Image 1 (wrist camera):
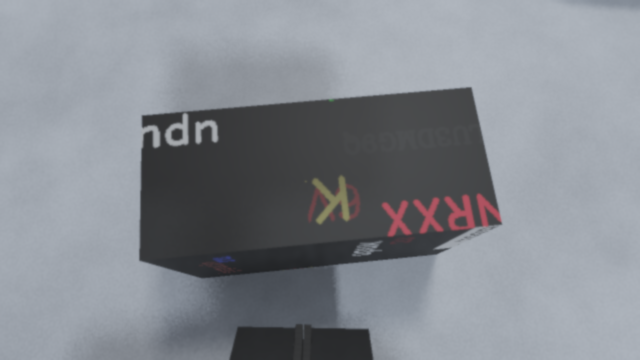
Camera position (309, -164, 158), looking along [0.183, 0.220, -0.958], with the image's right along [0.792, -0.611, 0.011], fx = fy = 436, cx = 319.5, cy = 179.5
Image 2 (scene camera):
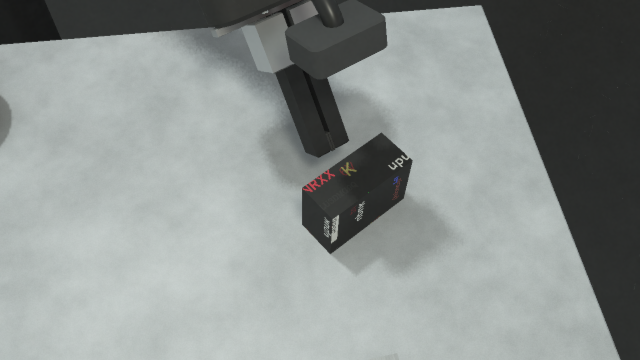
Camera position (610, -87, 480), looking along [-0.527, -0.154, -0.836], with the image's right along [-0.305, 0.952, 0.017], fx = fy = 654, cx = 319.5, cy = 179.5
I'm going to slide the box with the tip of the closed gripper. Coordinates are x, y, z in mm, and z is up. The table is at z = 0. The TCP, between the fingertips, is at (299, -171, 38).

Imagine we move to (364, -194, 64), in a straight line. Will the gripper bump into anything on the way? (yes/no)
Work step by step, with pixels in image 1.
Path of the gripper's tip: (303, 358) to (604, 260)
Height above the table: 38 mm to 64 mm
Nothing is in the way.
Answer: no

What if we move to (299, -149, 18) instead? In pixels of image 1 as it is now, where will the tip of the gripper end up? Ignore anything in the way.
(261, 290)

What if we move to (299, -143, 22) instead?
(247, 272)
